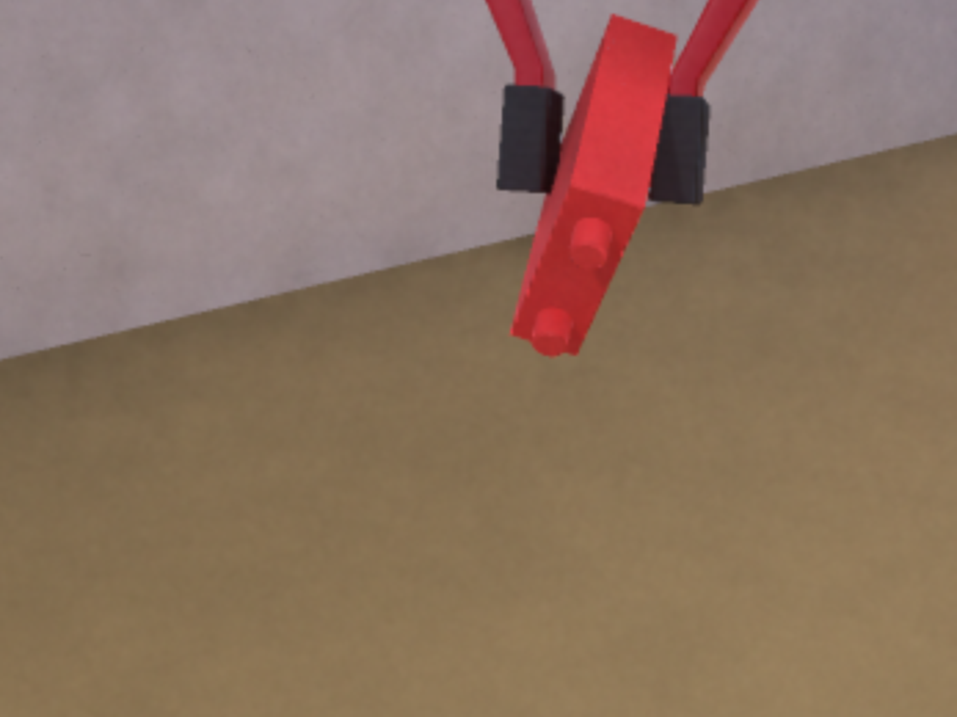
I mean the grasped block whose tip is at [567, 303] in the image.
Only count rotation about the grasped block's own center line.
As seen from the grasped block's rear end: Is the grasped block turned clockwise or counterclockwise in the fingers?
Counterclockwise

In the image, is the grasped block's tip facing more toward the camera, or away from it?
Toward
